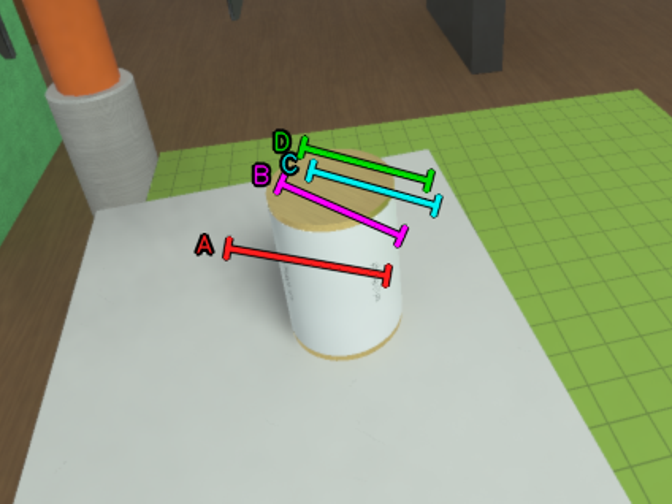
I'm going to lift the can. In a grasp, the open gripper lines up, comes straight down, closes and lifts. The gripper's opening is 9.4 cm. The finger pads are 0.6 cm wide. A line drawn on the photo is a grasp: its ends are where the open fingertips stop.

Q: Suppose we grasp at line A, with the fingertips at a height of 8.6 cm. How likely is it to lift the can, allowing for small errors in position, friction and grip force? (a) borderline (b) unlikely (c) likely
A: b
